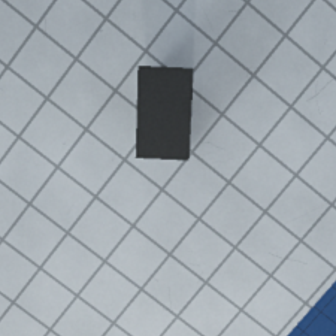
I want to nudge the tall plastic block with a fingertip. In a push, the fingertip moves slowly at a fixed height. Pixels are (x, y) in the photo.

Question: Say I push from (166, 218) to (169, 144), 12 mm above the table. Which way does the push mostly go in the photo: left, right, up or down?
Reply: up

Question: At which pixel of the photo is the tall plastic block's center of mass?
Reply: (167, 113)

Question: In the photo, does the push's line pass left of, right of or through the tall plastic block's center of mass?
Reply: Through it

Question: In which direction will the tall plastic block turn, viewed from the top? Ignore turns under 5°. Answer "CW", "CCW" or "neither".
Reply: neither
